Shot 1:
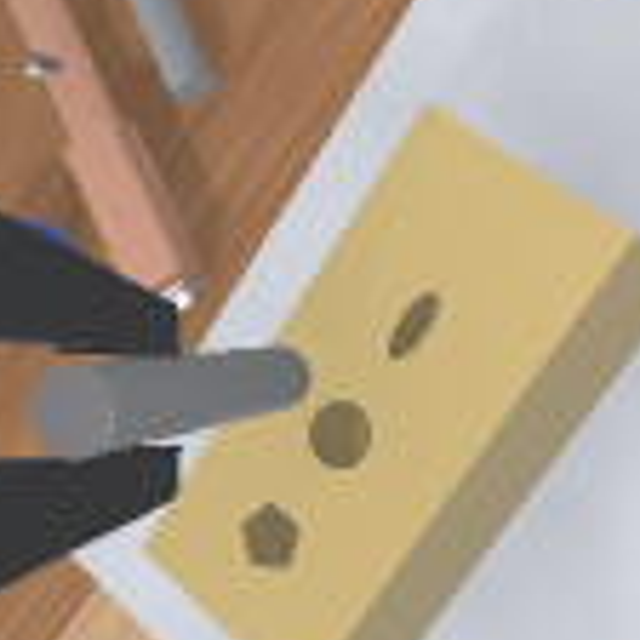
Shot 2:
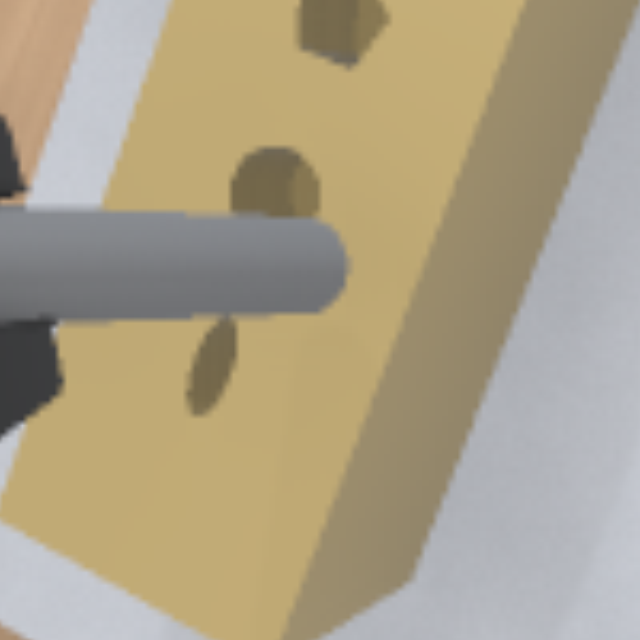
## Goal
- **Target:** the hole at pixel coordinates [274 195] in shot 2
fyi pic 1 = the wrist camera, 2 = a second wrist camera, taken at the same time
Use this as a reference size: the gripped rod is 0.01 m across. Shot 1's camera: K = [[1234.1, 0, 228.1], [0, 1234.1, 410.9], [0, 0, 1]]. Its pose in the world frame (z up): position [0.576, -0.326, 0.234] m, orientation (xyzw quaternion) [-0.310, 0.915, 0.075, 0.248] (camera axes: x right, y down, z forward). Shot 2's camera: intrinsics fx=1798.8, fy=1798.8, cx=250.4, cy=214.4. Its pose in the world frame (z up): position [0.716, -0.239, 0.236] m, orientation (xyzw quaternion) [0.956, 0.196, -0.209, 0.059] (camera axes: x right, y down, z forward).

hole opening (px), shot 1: [339, 435]
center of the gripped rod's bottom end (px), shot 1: [279, 378]
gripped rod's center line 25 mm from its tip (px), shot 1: [220, 387]
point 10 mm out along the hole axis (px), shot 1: [311, 435]
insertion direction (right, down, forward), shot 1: [0.50, 0.02, 0.87]
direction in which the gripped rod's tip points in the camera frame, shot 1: [0.36, -0.08, 0.93]
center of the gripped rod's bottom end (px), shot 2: [307, 265]
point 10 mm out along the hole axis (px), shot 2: [235, 197]
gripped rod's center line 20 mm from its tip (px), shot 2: [192, 265]
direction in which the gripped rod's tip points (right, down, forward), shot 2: [0.57, 0.02, 0.82]
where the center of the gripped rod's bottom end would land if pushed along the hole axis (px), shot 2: [340, 260]
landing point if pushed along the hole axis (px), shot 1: [306, 380]
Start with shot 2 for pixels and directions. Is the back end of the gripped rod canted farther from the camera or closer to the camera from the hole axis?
farther
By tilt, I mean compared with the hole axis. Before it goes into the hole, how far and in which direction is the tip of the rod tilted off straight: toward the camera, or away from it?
9.6° toward the camera
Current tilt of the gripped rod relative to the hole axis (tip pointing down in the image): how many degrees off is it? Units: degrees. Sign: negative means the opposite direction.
4.0
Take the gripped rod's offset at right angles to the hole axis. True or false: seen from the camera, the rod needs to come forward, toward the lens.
False
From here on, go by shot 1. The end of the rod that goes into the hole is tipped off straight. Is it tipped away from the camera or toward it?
away
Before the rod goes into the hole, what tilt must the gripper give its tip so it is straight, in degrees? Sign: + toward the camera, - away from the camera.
+9.1°
